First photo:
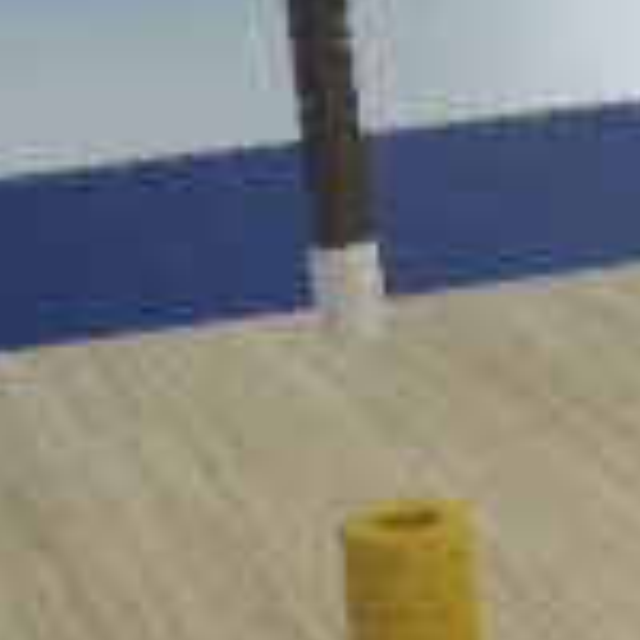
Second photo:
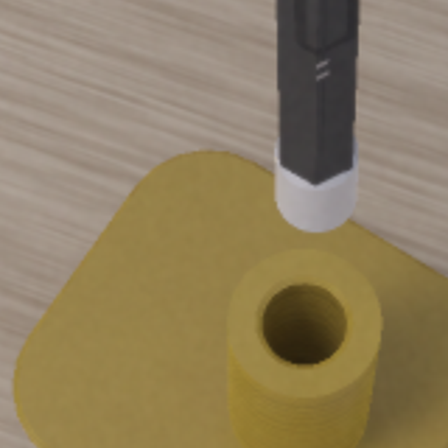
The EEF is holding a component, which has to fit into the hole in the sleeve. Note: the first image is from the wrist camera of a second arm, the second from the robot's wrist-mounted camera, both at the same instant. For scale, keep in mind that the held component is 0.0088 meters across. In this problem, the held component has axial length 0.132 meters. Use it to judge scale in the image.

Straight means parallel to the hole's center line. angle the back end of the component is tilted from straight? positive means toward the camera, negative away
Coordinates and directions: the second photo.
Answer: -2.2°
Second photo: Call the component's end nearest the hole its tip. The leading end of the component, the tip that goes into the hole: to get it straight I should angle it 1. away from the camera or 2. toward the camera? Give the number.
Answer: 1
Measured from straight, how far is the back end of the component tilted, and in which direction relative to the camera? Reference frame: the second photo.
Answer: 2.2°, away from the camera
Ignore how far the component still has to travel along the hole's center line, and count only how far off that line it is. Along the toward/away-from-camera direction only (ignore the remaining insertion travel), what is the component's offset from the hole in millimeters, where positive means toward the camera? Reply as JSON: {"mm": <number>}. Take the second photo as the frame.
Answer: {"mm": -5.5}
